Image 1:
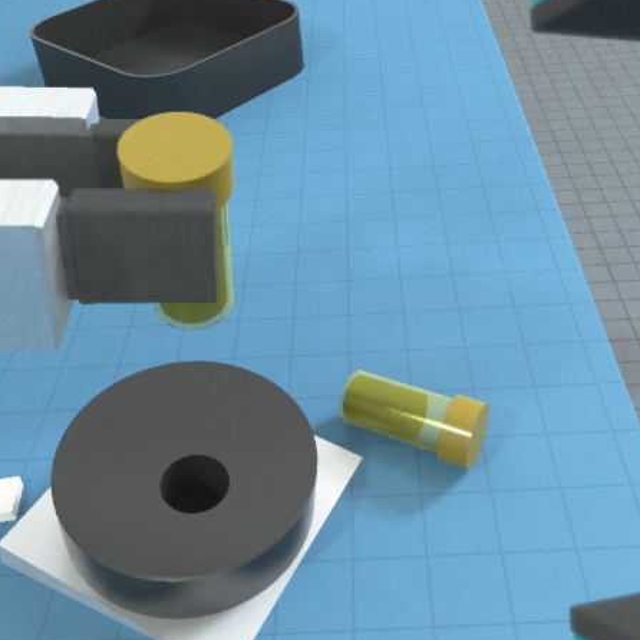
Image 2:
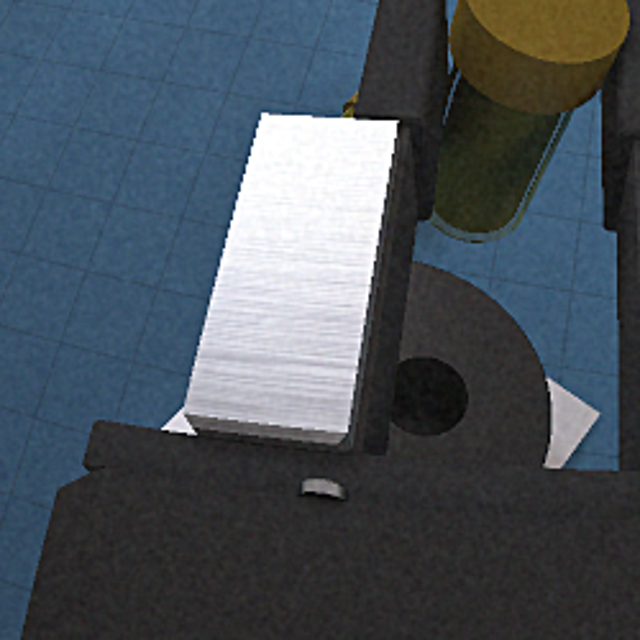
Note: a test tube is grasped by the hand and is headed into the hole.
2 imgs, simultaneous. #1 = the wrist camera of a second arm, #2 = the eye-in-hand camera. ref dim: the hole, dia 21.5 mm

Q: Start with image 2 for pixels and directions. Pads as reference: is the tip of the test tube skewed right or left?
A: Left

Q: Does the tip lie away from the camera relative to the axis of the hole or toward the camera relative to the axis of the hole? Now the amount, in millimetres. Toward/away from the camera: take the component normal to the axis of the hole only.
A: Away, 4 mm

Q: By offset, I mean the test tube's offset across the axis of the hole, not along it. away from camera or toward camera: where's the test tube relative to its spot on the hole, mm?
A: away from camera, 4 mm

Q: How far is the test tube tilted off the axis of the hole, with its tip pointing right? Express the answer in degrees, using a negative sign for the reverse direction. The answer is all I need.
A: -4.6
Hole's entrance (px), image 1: [195, 483]
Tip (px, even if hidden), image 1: [194, 302]
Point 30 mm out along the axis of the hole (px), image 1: [189, 423]
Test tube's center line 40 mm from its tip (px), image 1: [179, 181]
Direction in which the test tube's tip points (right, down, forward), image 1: [-0.06, 0.70, 0.72]
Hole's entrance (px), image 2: [424, 395]
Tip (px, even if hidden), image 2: [470, 198]
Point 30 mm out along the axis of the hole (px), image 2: [437, 341]
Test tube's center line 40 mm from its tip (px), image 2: [529, 45]
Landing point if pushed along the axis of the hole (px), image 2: [426, 381]
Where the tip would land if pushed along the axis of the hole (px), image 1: [207, 482]

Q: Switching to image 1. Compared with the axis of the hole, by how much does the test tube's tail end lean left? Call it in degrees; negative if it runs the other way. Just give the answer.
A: +1.7

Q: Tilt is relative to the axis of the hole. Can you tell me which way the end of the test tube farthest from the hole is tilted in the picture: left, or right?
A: Left
